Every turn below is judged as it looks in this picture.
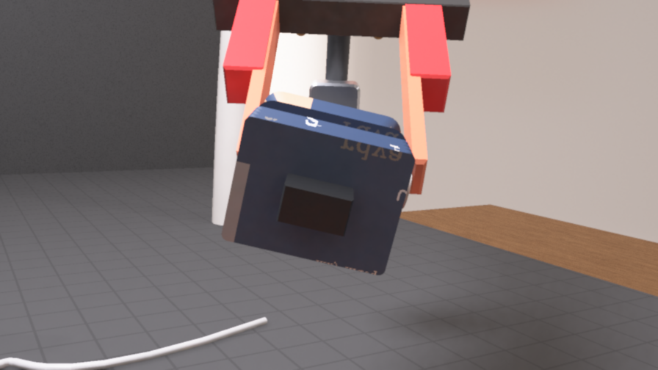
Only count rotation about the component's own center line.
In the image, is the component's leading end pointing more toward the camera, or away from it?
toward
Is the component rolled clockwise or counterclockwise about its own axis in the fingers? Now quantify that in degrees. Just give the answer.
clockwise, 11°
